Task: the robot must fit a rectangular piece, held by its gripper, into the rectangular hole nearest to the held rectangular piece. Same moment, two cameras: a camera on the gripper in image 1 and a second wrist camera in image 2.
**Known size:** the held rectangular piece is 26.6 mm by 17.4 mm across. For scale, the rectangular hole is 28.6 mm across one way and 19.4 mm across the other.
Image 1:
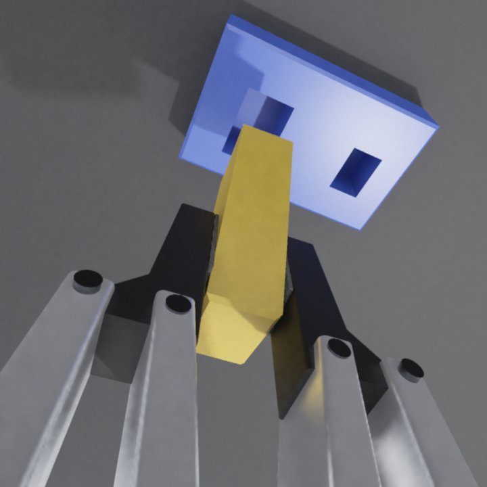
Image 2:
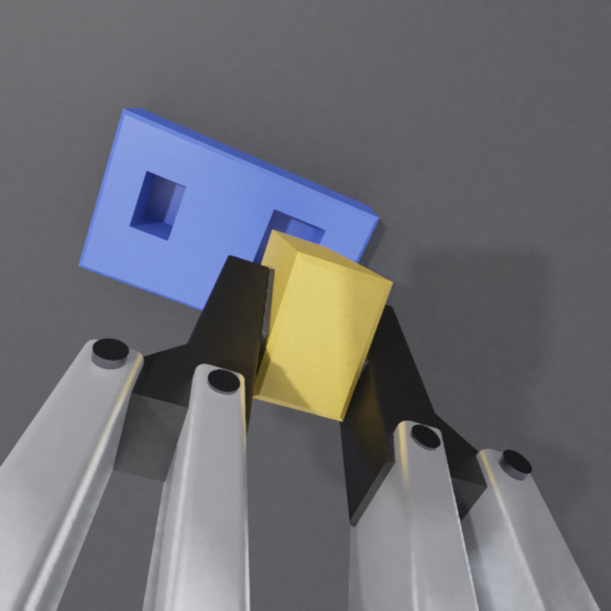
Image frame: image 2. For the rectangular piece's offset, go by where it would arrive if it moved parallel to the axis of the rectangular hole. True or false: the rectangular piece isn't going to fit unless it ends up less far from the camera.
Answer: False
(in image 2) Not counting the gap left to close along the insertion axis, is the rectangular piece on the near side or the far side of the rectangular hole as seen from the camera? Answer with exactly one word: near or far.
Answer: near
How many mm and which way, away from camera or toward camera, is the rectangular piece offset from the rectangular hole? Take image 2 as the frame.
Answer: 1 mm toward the camera.
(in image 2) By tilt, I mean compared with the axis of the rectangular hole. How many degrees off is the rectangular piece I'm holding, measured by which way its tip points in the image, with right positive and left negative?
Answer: -5°
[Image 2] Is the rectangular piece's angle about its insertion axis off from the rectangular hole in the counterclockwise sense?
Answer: Yes.
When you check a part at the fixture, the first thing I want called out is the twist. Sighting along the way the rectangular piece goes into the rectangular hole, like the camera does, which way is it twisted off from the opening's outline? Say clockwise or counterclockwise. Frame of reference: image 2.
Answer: counterclockwise
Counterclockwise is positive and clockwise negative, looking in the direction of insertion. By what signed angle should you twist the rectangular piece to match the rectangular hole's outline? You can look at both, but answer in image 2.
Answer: -4°
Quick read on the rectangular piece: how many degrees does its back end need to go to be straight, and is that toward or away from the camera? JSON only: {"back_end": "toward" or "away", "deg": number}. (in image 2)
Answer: {"back_end": "away", "deg": 10}
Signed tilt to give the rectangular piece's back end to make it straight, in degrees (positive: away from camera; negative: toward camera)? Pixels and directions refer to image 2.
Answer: +10°
